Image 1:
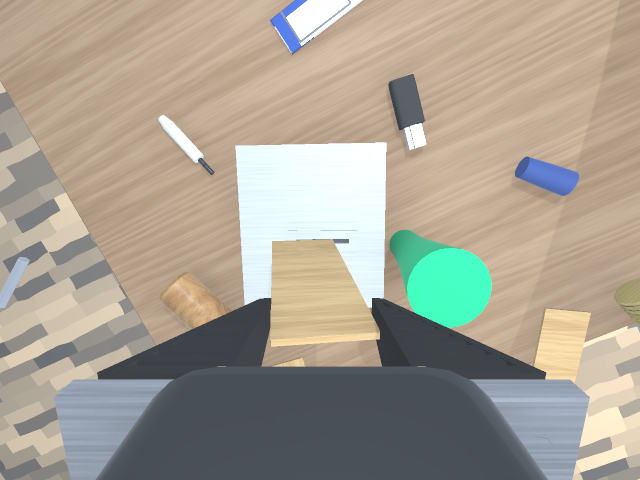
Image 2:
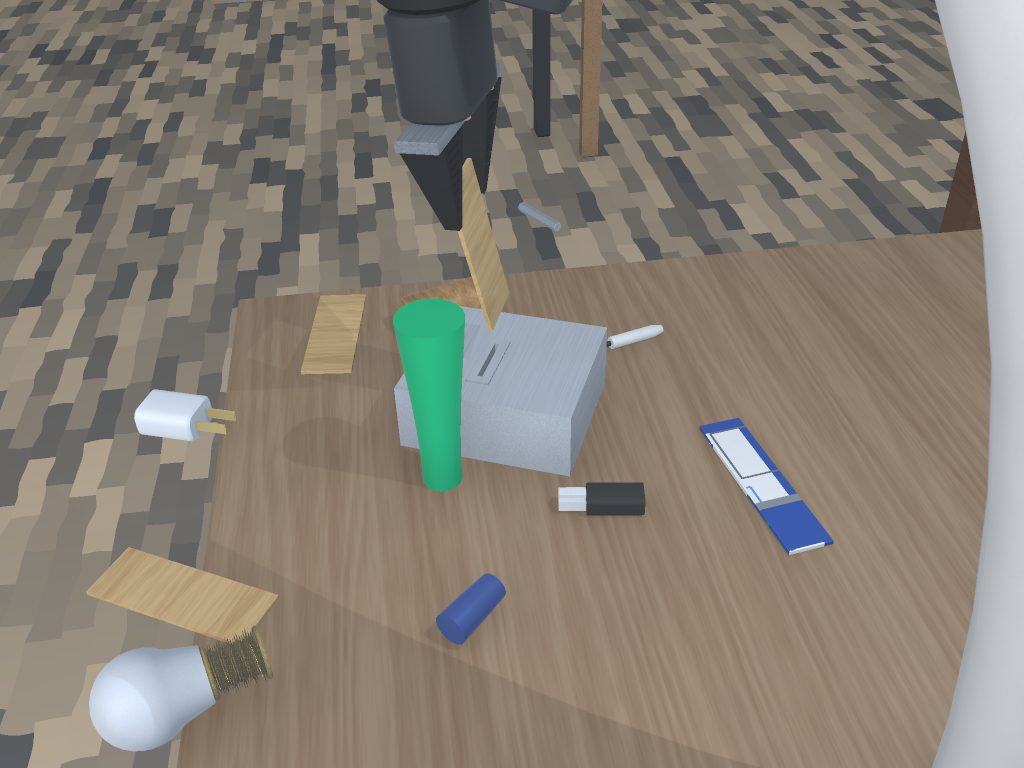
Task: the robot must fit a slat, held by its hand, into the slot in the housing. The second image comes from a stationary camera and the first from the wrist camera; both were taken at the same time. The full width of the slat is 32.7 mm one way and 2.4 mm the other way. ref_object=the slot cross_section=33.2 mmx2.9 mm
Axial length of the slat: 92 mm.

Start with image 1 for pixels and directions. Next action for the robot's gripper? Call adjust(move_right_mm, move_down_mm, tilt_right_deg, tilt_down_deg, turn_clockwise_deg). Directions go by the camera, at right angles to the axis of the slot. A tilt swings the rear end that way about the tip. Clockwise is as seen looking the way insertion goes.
adjust(9.3, 4.4, -10, -8, -1)
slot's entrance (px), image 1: [322, 241]
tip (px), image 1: [302, 242]
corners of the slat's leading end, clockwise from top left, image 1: [272, 241], [332, 239], [332, 243], [272, 245]
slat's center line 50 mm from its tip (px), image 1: [312, 280]
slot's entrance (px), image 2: [488, 359]
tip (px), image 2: [499, 311]
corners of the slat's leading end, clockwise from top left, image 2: [505, 292], [509, 292], [492, 331], [488, 331]
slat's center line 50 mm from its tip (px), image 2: [478, 242]
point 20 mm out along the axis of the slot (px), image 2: [487, 331]
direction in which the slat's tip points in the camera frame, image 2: [0.21, 0.69, 0.69]
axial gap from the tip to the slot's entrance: 28.1 mm
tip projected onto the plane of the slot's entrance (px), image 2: [500, 351]
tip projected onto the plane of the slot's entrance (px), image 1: [307, 234]
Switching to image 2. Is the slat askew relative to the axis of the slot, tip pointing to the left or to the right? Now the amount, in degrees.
right, 11 degrees
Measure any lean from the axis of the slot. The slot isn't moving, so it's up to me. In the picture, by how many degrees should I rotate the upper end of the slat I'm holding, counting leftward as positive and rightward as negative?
-11°
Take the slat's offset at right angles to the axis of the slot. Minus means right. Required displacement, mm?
7.3 mm
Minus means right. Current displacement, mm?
-7.3 mm
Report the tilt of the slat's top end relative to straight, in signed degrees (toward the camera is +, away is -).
+7°
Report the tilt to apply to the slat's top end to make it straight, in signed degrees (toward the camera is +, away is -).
-7°
